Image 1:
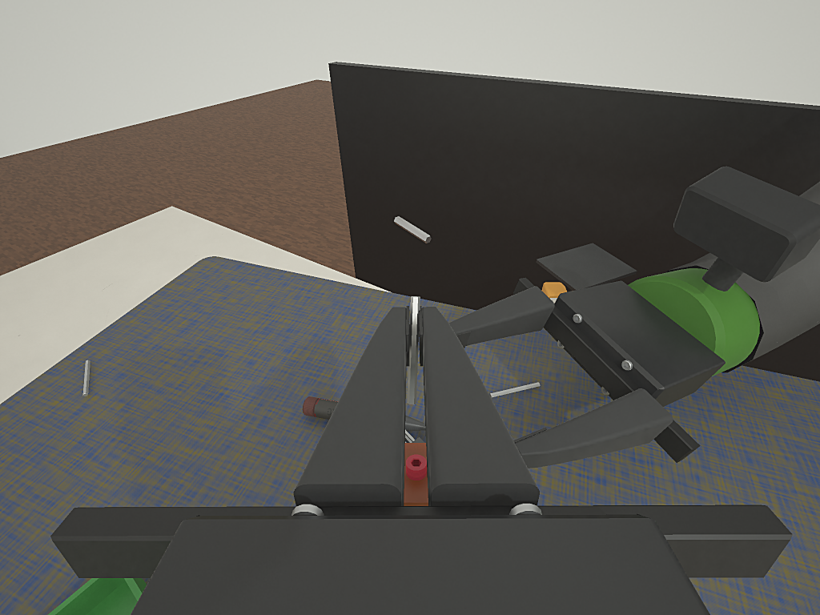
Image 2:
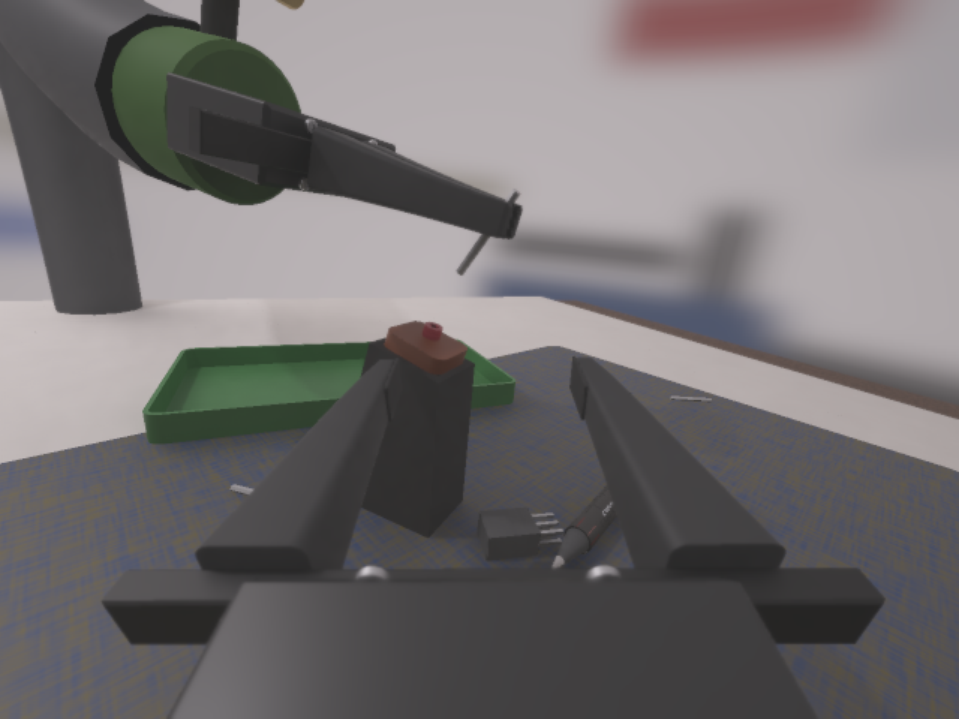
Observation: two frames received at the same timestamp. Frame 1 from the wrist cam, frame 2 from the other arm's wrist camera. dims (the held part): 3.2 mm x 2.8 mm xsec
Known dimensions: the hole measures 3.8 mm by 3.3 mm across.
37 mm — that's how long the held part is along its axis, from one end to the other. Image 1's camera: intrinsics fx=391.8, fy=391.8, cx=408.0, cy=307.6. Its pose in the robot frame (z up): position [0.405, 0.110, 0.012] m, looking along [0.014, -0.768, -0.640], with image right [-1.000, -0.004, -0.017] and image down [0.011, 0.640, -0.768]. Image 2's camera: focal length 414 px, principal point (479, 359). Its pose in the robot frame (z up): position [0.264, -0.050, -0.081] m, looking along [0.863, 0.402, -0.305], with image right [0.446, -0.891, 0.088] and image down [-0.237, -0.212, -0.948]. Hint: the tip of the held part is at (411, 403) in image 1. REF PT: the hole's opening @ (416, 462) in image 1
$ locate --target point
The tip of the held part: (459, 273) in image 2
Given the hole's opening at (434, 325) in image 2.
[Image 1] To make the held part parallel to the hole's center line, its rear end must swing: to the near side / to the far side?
near side
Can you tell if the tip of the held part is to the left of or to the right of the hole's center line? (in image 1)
left
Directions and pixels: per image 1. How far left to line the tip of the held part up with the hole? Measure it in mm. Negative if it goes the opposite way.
-1.4
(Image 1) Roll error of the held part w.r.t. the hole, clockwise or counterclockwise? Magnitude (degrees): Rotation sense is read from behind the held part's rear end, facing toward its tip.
Can't tell exactly from this view: probably between 27° clockwise and 8° counterclockwise. A closer look or another angle would help.
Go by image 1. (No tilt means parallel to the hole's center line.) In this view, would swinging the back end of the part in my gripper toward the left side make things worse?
No
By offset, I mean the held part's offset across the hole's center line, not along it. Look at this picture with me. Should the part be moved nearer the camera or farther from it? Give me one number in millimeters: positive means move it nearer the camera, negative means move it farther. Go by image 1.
+2.7 mm
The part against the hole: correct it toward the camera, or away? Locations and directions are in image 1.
toward the camera
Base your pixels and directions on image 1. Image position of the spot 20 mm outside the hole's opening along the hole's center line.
(415, 418)
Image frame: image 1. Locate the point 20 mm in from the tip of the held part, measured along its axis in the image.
(413, 346)
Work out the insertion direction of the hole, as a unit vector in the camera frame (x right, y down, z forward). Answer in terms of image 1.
[0.02, 0.91, 0.41]
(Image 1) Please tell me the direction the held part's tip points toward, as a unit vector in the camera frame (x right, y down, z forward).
[-0.04, 1.00, 0.09]
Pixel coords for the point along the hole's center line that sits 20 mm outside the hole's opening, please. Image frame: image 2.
(448, 280)
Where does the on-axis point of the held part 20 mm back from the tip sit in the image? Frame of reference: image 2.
(489, 231)
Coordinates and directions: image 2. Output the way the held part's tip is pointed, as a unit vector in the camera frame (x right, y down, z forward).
[-0.56, 0.65, 0.52]
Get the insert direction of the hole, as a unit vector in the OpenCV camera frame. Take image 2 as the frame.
[-0.33, 0.86, 0.40]
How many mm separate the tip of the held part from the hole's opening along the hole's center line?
23.9 mm
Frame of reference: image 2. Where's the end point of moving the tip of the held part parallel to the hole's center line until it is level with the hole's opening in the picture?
(441, 328)
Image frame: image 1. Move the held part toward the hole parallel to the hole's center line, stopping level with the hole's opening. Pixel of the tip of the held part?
(412, 456)
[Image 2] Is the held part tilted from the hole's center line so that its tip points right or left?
left
